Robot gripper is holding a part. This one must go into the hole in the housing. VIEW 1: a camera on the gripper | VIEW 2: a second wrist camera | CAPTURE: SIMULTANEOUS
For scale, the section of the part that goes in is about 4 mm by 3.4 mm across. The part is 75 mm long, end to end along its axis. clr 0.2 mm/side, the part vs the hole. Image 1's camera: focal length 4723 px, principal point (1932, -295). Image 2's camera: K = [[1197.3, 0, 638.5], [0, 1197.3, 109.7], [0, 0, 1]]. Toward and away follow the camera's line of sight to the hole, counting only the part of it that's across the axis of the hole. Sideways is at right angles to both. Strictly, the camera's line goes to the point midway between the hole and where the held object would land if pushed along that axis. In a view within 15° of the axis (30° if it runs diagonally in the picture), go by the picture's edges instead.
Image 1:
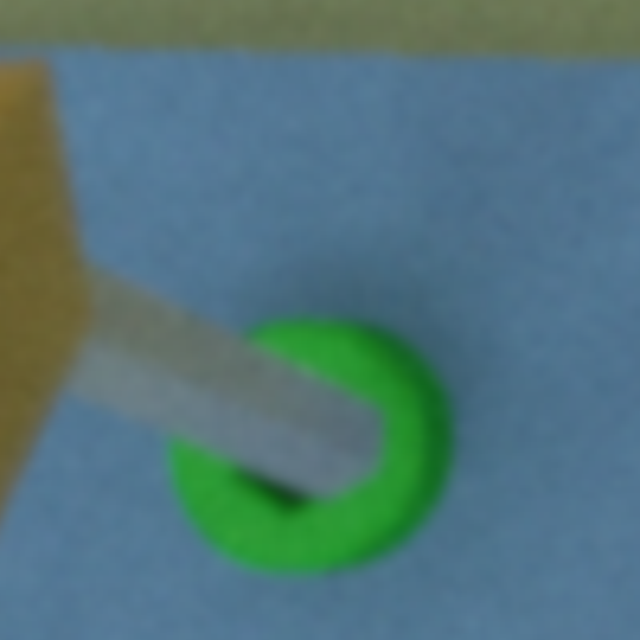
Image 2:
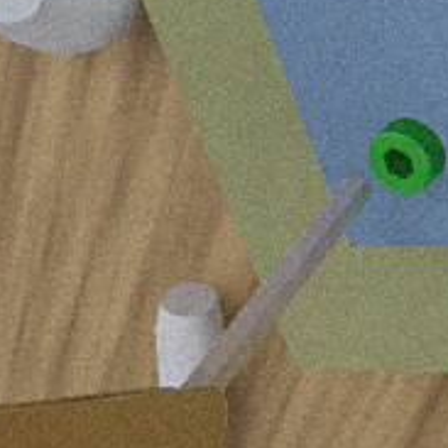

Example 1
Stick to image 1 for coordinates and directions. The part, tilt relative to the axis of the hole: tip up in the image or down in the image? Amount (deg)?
down, 8 degrees
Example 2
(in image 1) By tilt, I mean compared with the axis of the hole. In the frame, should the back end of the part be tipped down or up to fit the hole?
down
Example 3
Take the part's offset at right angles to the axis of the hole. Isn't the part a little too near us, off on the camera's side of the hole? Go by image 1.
Yes
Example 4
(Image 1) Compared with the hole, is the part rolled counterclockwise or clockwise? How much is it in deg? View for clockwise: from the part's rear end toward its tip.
counterclockwise, 3 degrees
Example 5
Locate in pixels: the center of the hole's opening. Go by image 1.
(293, 445)
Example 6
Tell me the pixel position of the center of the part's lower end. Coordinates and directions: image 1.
(333, 443)
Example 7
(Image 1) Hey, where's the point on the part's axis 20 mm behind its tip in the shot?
(127, 348)
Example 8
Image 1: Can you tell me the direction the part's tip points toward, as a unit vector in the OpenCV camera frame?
[-0.02, 0.29, 0.96]
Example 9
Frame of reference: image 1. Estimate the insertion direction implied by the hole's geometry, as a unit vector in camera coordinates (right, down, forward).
[-0.01, 0.15, 0.99]
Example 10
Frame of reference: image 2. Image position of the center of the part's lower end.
(360, 184)
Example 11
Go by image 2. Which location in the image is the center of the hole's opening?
(397, 165)
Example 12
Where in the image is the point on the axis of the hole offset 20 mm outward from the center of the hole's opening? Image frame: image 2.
(304, 255)
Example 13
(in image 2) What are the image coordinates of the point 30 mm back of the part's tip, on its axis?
(216, 369)
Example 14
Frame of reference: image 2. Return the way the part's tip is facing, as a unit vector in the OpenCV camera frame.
[0.30, -0.57, 0.76]
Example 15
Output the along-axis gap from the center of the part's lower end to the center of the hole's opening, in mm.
4.3 mm
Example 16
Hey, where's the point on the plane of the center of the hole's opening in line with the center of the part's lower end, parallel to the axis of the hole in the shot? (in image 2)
(378, 167)
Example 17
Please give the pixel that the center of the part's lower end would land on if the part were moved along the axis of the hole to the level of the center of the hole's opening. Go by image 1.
(374, 442)
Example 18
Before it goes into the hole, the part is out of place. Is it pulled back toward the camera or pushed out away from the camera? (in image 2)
Pushed out
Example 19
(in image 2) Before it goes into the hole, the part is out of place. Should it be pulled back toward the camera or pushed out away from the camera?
Pulled back
